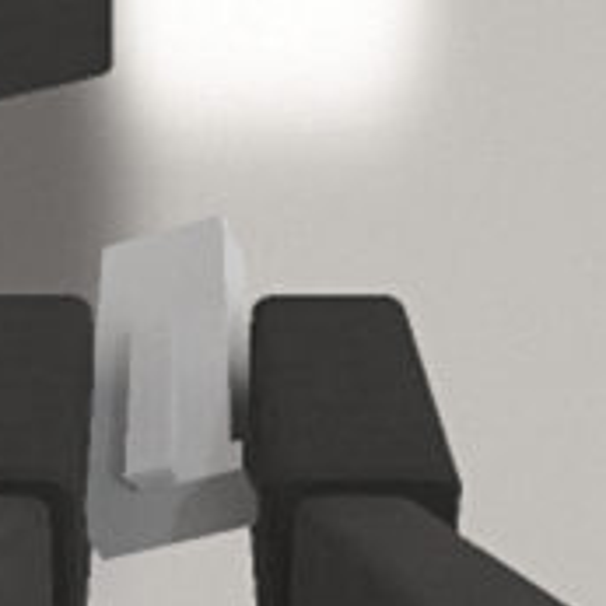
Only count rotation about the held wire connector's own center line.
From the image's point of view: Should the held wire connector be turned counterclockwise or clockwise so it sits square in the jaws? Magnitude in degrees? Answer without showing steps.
clockwise, 20.8°
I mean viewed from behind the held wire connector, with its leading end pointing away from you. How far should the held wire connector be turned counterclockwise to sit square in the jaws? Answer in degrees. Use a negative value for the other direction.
-20.8
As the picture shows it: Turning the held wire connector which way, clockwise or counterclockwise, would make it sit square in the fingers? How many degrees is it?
clockwise, 20.8°
